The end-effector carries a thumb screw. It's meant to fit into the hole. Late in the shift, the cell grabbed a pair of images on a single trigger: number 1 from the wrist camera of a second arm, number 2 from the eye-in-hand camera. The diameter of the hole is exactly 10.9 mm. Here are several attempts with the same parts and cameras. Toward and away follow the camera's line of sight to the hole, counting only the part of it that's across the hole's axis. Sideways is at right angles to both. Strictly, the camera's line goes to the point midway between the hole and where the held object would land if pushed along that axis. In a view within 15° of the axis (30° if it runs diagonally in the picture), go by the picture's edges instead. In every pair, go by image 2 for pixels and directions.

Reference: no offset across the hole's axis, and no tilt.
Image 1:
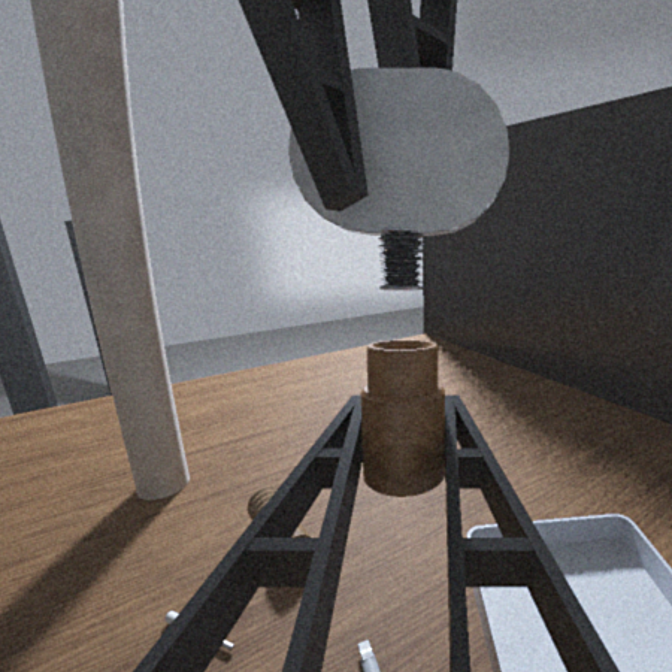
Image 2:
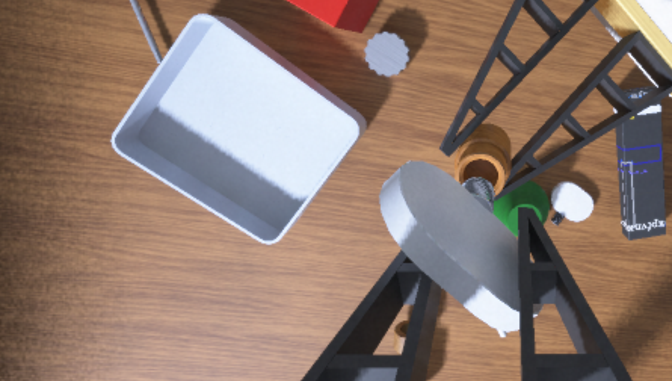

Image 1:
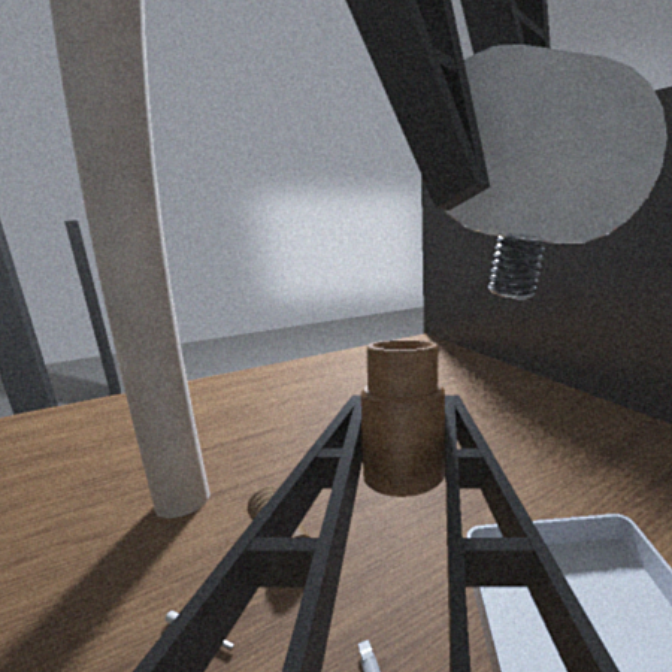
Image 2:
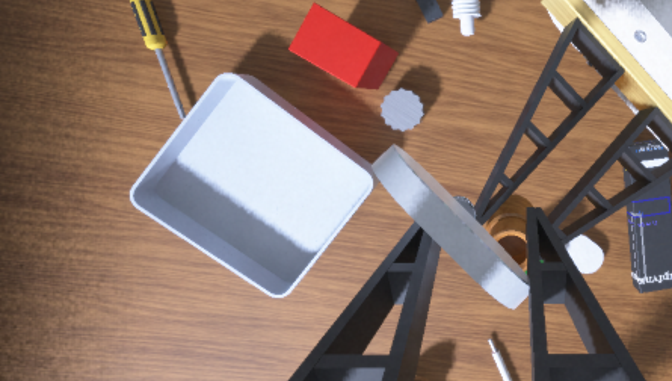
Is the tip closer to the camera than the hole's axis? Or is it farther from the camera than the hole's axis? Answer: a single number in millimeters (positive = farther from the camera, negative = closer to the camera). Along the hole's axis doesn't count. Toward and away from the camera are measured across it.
-15.1
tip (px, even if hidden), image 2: (457, 213)

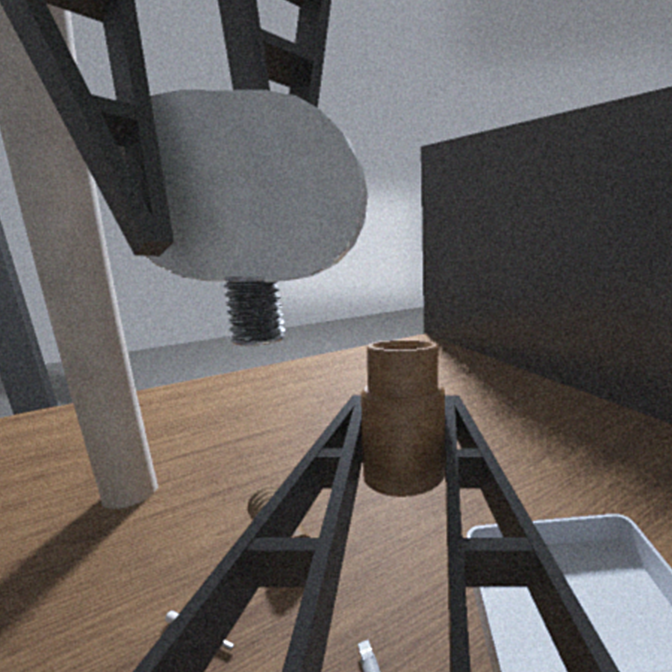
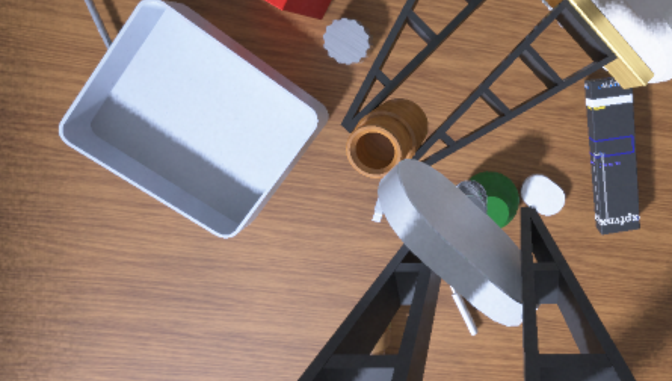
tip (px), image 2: (469, 196)

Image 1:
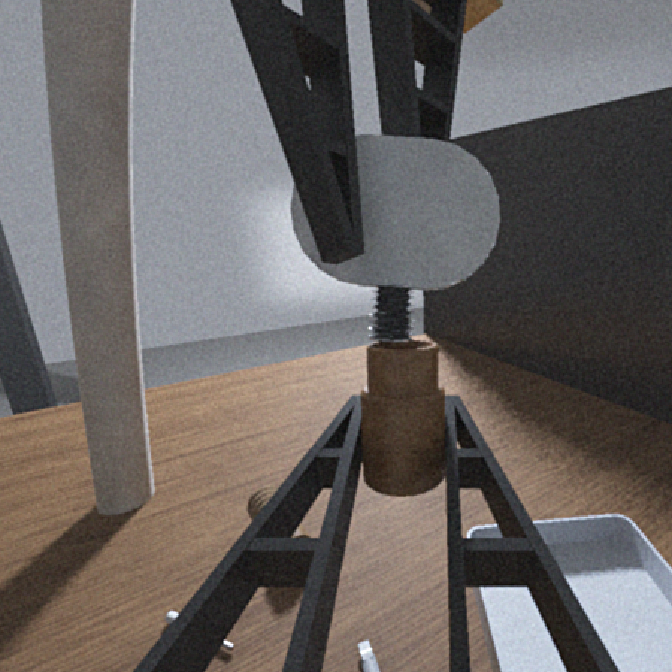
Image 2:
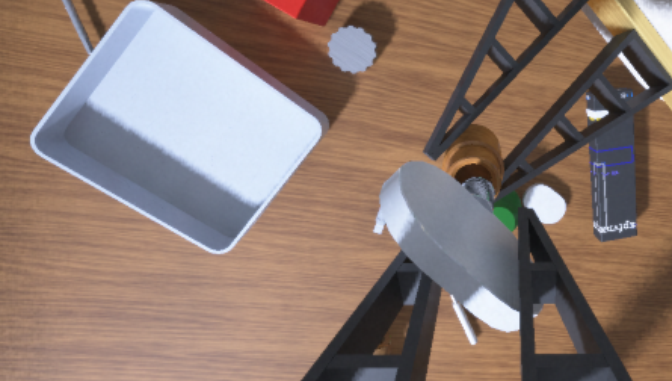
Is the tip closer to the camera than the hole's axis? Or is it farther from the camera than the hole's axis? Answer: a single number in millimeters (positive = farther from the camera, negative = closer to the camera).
2.5
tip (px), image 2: (477, 192)

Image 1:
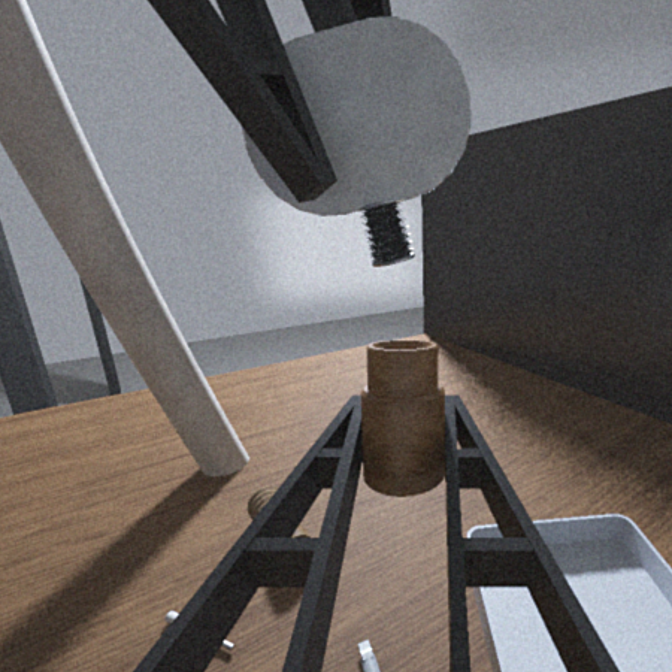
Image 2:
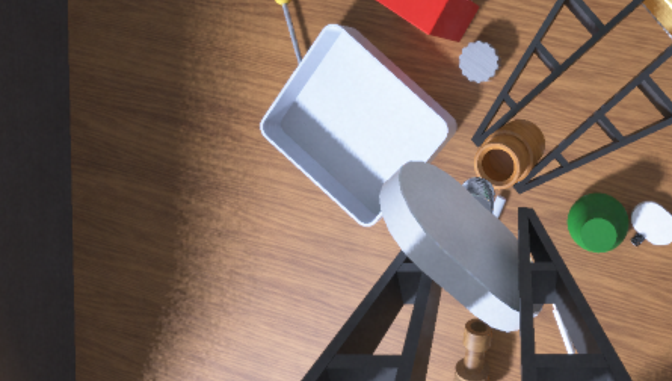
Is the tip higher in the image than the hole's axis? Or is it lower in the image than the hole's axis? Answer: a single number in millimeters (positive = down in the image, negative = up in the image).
2.3
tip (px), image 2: (477, 192)
